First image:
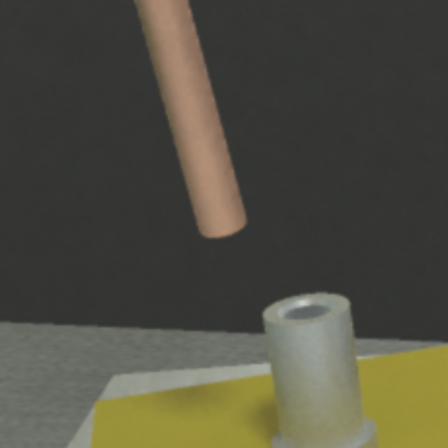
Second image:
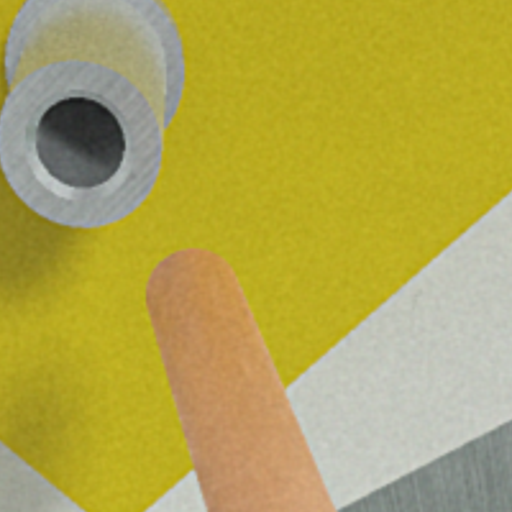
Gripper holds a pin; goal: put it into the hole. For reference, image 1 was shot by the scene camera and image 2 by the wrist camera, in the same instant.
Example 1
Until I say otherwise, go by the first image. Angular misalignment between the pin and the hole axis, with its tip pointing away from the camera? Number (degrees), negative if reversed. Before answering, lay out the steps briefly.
If it were straight, the pin would be seen about 72° from end-on
It's seen about 66° from end-on
Its tail end leans 72 - 66 = 6° closer to the camera, so its tip points farther from the camera
Final answer: 6

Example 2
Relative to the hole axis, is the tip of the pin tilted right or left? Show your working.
Tip at [223, 227]
30 mm back along its center line: [184, 84]
If it were straight, that would be at [200, 76]
The difference has a component of 16.8 px left
At about 5.55 px/mm, that's 16.8 / 5.55 = 3.0 mm
Its tail end leans asin(3.0 / 30) = 6° that way, so its tip points right
Final answer: Right

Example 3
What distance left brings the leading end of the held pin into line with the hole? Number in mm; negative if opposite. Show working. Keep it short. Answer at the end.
Tip at [223, 227], hole at [306, 309]
Gap along the axis ≈ 20.2 mm
Pushed straight in, it lands at [238, 325]
Its miss has a component of 69.3 px left
Scale that way ≈ 5.24 px/mm
Offset = 69.3 / 5.24 = 13.2 mm
Final answer: -13.2

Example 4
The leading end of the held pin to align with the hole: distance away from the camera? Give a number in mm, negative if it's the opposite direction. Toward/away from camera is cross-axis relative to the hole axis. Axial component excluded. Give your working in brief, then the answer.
The first image: tip at [223, 227], hole at [306, 309]
The second image: tip at [191, 292], hole at [79, 146]
Let g be the gap along the axis, d the offset away from the first image's camera, and s the offset to the right in the first image
s ≈ -13.2 mm
In the first image it looks 17.8 mm out along the axis: 0.94 g + 0.35 d + 0.01 s = 17.8
In the second image it looks 10.1 mm out along the axis: 0.32 g + 0.82 d - 0.48 s = 10.1
Solving: g = 20.3 mm, d = -3.3 mm
Final answer: 3.3
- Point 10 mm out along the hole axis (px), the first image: [299, 261]
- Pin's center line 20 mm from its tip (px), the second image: [225, 385]
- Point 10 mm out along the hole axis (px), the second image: [72, 180]
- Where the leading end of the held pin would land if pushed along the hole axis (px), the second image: [193, 216]

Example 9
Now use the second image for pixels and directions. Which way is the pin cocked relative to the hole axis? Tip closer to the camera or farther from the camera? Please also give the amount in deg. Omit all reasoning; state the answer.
1° farther

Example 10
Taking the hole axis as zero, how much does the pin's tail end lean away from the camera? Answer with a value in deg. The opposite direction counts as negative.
-1

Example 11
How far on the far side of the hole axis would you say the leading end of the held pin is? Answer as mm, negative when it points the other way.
5.5

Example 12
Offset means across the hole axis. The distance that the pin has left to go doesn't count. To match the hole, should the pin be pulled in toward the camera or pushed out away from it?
Pulled in
